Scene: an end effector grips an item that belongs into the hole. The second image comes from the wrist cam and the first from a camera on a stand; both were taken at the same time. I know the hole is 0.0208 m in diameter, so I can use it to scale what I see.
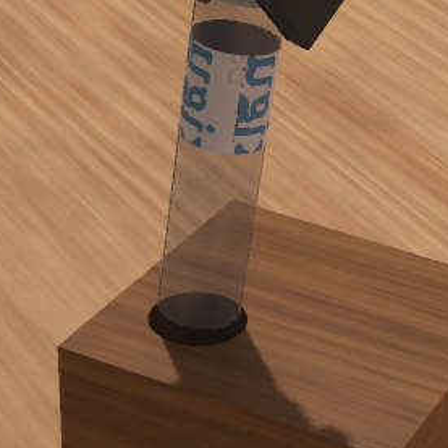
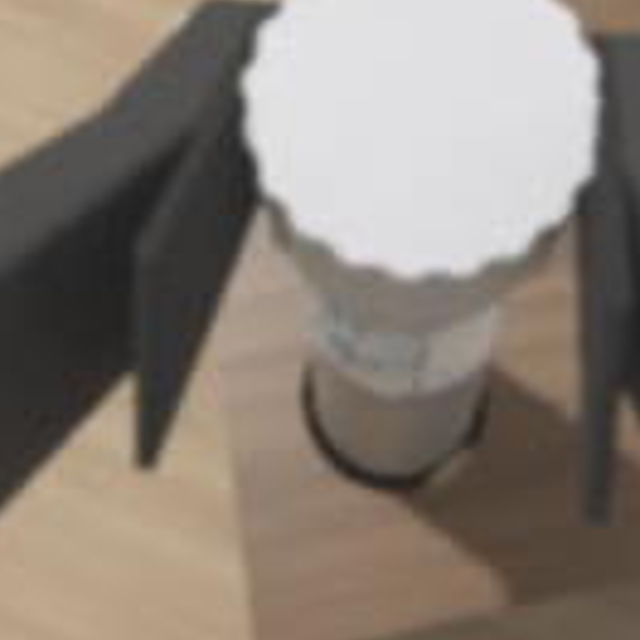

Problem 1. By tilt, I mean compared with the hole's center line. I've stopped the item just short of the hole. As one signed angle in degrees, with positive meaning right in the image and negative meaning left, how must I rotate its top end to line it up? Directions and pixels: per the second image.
-3°
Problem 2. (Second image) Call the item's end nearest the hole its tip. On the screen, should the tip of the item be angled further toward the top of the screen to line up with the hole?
Yes
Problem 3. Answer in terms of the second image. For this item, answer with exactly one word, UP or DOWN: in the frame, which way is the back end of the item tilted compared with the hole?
UP
